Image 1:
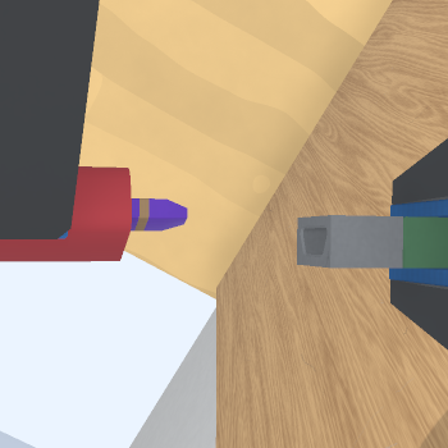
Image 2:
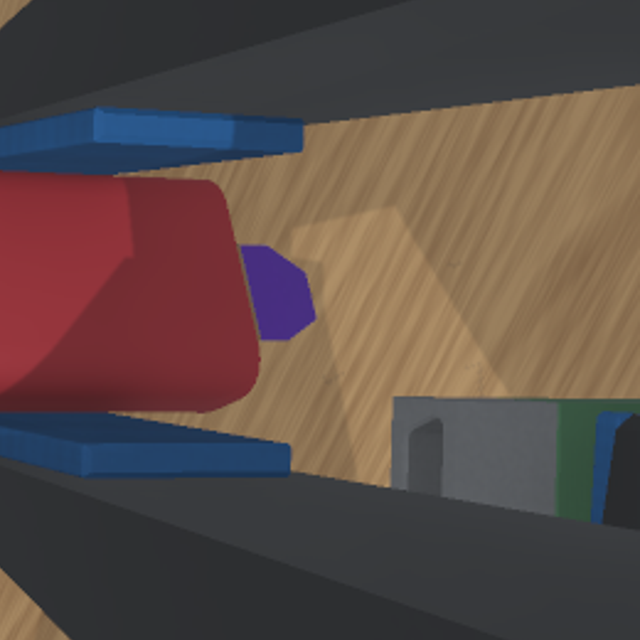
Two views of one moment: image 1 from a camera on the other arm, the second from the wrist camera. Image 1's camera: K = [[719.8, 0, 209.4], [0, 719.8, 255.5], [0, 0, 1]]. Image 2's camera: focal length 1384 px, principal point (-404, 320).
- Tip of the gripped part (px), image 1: (185, 217)
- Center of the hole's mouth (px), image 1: (312, 241)
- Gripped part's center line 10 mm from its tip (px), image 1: (126, 216)
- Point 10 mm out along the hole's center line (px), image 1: (250, 240)
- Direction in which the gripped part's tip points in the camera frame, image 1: [0.97, 0.00, 0.24]
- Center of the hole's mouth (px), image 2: (421, 470)
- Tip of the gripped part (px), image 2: (305, 298)
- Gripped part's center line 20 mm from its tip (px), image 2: (107, 293)
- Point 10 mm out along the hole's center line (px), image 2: (333, 470)
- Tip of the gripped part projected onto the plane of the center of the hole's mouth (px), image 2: (459, 302)
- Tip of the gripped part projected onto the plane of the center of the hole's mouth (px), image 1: (278, 219)
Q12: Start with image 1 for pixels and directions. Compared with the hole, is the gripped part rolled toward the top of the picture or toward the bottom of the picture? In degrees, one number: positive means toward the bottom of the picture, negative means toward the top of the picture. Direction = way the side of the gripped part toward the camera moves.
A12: -20.1
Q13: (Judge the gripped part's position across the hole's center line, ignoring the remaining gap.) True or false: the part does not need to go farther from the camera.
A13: True
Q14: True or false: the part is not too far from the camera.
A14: False
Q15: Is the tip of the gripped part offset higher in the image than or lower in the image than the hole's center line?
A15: Higher
